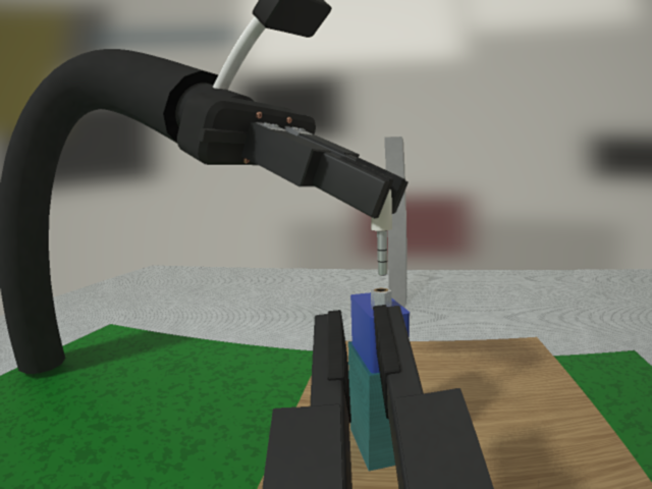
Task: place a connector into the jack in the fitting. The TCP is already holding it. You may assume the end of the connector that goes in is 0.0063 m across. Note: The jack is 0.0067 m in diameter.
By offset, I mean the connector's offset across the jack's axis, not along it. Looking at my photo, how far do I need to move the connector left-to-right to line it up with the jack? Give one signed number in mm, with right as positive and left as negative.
-1.2 mm

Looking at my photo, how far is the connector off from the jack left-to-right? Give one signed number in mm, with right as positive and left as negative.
+1.2 mm

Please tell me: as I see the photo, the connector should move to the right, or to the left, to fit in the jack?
To the left
